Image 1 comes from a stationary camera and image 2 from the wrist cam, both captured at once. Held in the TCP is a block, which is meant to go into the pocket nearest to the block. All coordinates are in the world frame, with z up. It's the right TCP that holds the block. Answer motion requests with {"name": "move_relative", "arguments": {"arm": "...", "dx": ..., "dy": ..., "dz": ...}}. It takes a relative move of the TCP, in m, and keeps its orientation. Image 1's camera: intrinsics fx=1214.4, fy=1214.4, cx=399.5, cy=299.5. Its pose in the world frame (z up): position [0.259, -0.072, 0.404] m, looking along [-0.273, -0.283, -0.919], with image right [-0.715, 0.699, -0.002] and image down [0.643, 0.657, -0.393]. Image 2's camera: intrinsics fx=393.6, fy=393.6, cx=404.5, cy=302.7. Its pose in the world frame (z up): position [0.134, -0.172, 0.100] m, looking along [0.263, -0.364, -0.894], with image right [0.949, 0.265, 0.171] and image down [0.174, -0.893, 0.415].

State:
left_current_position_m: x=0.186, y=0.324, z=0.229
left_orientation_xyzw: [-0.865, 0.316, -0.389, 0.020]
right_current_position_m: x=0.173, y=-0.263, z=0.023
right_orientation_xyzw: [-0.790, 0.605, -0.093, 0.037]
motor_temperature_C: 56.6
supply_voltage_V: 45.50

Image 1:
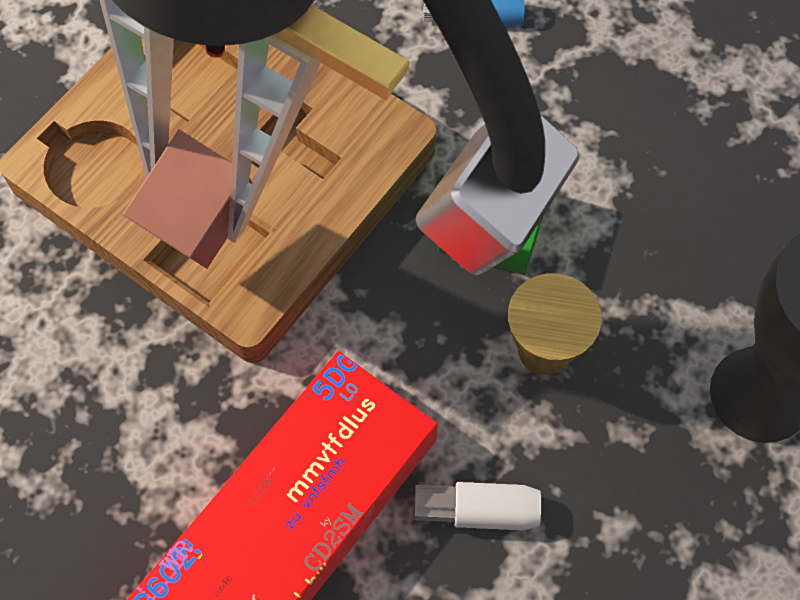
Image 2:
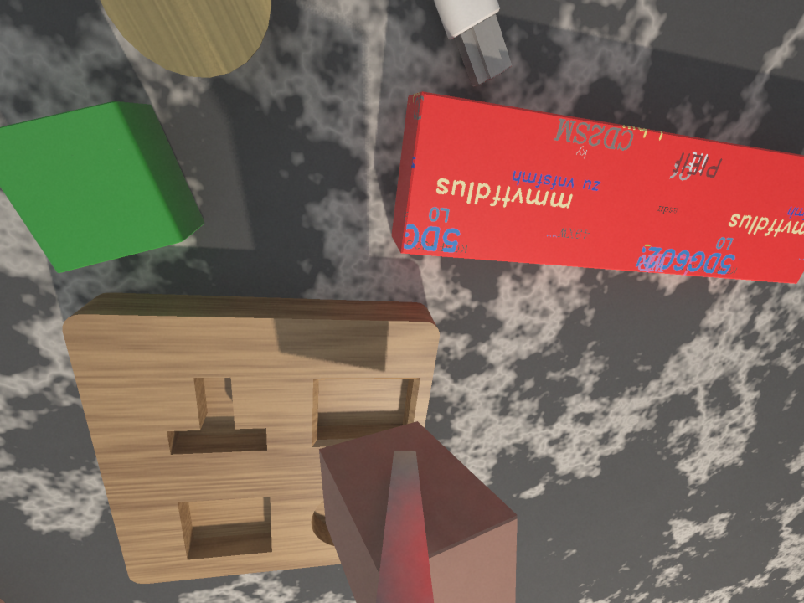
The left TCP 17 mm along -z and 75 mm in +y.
{"name": "move_relative", "arguments": {"arm": "left", "dx": 0.000, "dy": 0.075, "dz": -0.017}}

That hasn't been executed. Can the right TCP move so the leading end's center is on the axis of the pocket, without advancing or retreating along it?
{"name": "move_relative", "arguments": {"arm": "right", "dx": 0.000, "dy": -0.002, "dz": 0.000}}
